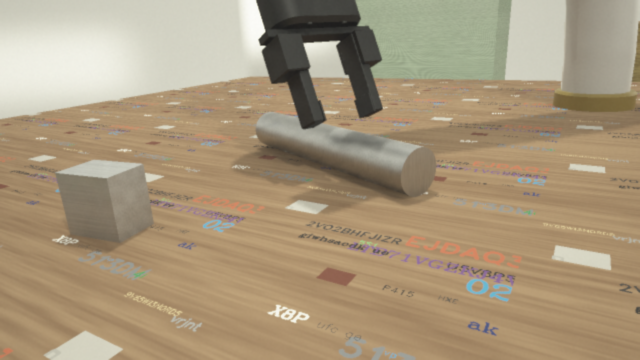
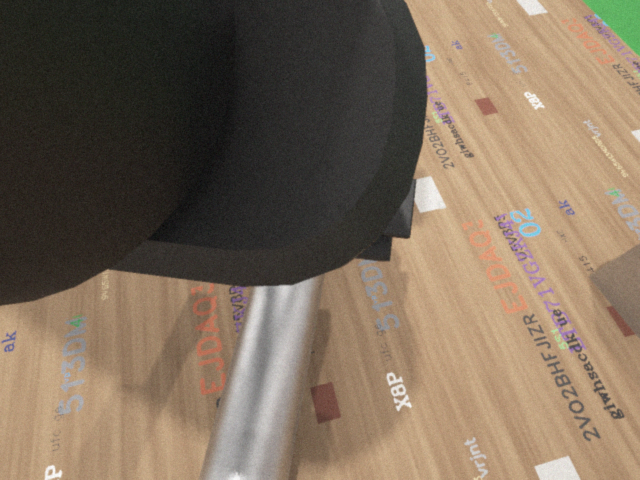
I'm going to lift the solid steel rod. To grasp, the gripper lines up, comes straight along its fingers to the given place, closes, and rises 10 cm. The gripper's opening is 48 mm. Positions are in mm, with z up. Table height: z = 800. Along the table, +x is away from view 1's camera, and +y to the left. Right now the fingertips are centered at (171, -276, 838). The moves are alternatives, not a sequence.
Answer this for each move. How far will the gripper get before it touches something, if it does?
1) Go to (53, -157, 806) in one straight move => About 24 mm
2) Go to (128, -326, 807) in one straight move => About 16 mm
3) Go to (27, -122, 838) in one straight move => About 124 mm
